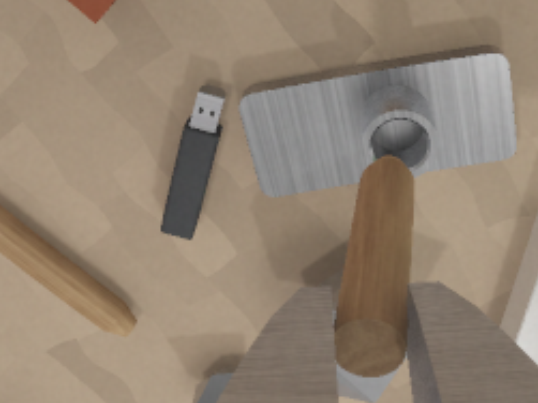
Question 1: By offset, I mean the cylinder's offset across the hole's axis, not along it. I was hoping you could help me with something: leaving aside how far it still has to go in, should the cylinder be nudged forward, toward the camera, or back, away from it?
back
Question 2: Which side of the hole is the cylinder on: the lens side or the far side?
the lens side
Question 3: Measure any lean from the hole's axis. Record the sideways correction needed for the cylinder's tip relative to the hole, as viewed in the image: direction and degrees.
Left, 6°
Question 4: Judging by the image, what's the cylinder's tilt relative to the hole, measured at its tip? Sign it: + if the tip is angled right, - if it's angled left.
6°
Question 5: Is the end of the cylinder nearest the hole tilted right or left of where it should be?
right
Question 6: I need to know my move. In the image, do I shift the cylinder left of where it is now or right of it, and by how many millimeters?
Right of it, 4 mm
